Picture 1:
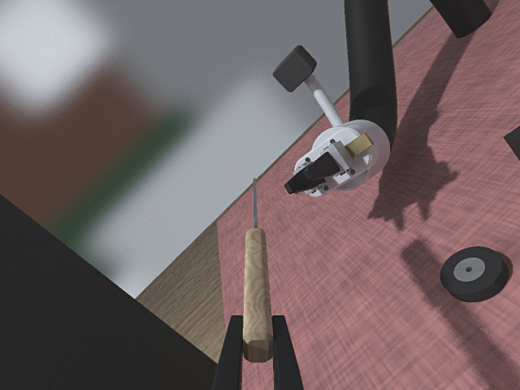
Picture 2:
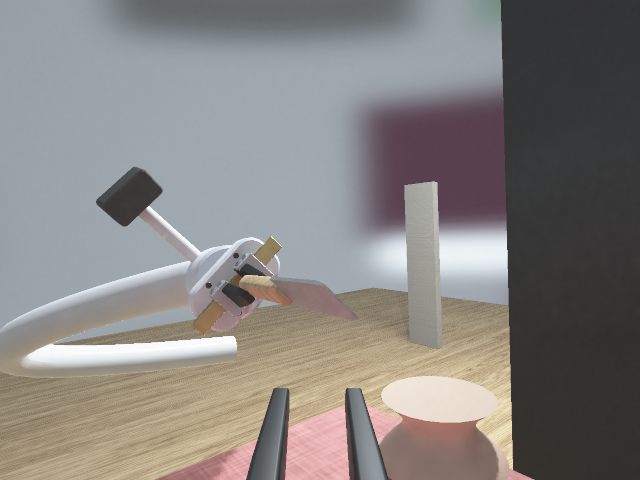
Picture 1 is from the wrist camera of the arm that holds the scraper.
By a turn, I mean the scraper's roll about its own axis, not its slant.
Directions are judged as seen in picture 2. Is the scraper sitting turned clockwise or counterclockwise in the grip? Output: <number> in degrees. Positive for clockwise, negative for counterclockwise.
0
